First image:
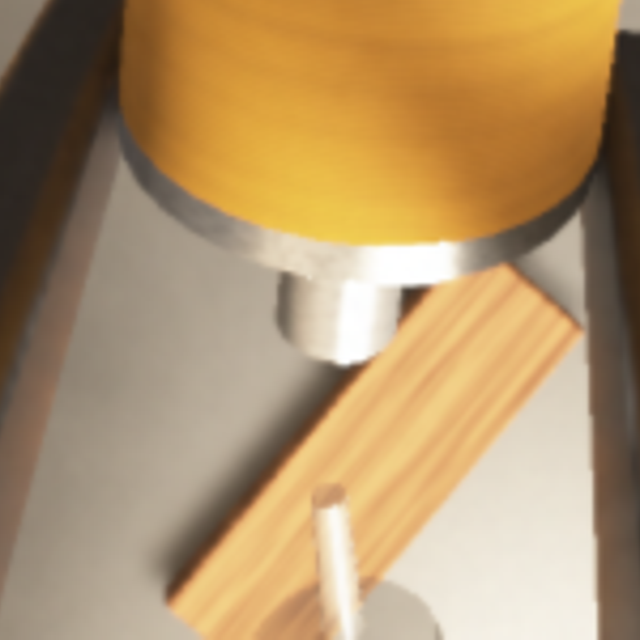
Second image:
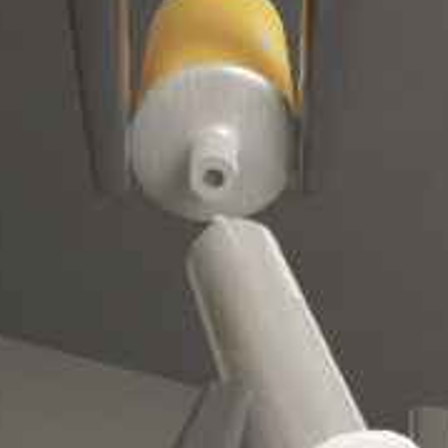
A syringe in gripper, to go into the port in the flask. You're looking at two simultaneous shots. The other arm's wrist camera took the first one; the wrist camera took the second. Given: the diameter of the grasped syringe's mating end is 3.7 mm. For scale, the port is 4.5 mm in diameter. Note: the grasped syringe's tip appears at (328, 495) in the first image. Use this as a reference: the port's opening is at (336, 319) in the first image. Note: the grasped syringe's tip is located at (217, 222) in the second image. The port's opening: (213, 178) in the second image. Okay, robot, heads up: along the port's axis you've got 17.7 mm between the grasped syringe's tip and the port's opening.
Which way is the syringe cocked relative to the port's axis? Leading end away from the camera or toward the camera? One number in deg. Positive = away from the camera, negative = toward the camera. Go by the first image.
0
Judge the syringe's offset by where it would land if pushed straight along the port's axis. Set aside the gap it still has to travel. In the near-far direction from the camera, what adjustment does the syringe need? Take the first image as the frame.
Move it nearer the camera.
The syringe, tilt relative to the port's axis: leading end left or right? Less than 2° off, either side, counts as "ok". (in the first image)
left
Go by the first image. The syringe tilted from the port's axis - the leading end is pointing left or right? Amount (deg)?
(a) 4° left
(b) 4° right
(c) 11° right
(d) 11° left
d
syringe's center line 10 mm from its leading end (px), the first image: (339, 596)
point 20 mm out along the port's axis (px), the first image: (313, 527)
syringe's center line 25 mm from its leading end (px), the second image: (243, 285)
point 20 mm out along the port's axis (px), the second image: (212, 222)
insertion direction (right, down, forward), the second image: [-0.09, -0.31, 0.95]
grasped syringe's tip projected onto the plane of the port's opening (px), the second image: (218, 183)
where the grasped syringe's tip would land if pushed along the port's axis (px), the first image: (348, 311)
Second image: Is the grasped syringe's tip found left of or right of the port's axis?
right
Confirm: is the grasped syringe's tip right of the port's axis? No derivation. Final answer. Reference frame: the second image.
yes
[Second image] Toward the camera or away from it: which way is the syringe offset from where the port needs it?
Away
